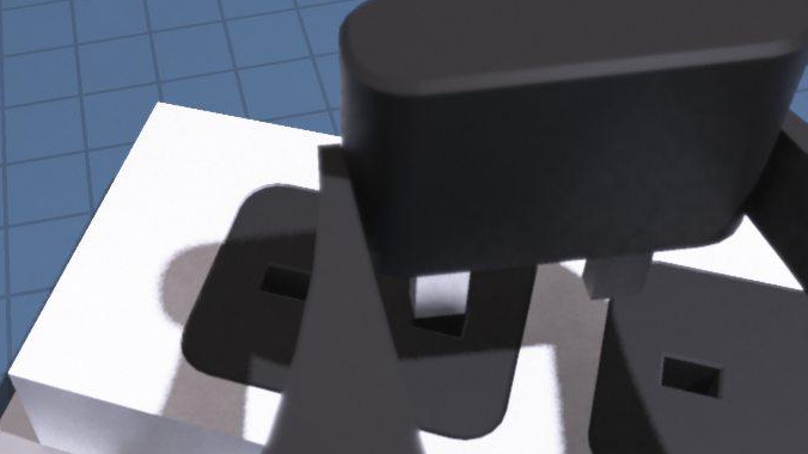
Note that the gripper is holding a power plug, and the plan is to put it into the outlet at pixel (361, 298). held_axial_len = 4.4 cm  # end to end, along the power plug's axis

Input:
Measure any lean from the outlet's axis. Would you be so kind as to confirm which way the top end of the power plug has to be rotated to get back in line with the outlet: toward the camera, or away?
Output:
Toward

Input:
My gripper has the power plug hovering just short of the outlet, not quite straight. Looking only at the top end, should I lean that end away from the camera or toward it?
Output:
Toward the camera.

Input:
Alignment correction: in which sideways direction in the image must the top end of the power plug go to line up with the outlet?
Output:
Right

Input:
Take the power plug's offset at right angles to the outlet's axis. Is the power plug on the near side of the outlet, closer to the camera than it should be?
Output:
Yes

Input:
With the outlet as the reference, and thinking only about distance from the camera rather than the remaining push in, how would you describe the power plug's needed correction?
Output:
Further from the camera

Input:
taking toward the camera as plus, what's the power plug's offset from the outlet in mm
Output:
+3.5 mm

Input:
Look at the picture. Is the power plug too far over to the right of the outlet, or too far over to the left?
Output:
right

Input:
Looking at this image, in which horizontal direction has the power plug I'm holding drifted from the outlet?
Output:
To the right.

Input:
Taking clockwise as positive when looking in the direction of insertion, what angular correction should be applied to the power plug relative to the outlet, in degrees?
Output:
22.7°

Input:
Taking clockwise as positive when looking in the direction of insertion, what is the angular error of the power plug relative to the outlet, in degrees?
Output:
-22.7°
